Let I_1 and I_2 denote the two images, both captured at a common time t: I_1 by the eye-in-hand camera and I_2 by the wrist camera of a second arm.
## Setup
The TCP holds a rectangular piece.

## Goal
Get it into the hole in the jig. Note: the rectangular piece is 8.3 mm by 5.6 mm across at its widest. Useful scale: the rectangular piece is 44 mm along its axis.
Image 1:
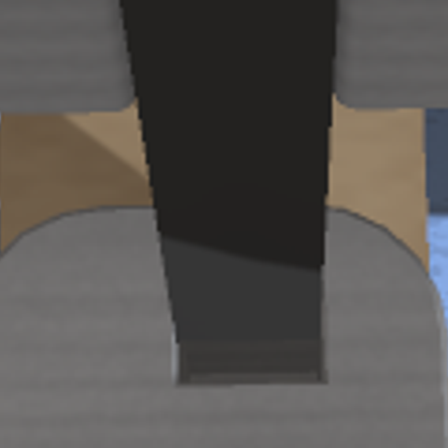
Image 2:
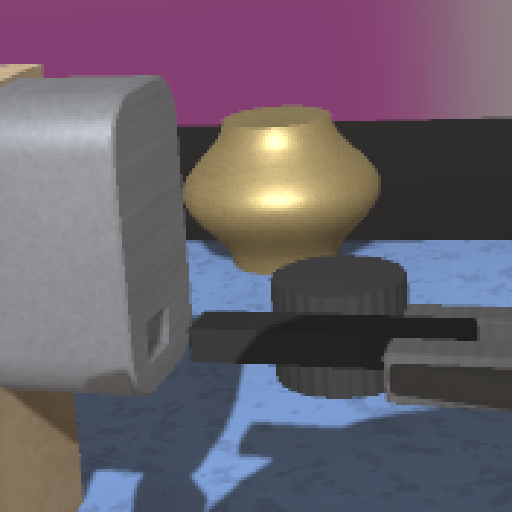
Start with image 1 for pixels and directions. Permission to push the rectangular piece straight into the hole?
Yes. It's lined up and straight, so slide it straight in.
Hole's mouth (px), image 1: (249, 332)
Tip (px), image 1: (247, 296)
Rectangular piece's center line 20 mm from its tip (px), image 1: (240, 164)
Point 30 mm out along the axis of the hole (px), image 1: (238, 133)
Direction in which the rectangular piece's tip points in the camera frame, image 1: [-0.05, 0.22, 0.97]
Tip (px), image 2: (197, 335)
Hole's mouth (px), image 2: (158, 333)
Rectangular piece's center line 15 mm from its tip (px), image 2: (288, 339)
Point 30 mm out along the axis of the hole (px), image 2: (341, 341)
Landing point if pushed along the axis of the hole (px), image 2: (158, 333)
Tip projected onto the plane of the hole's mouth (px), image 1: (249, 332)
